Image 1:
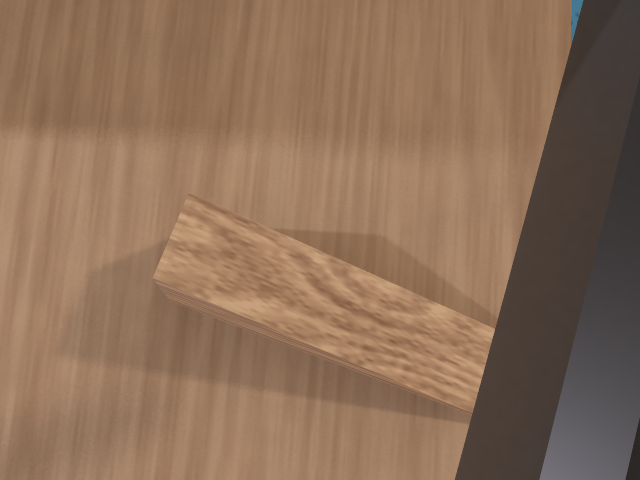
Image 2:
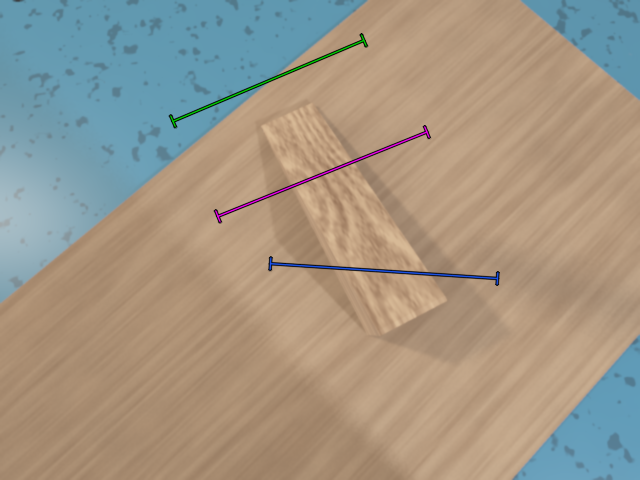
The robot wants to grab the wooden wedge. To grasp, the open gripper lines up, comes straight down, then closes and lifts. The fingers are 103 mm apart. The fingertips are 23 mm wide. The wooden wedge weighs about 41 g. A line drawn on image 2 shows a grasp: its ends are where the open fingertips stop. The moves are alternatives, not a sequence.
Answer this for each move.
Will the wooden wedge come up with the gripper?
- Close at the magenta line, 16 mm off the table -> Yes
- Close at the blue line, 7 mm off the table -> Yes
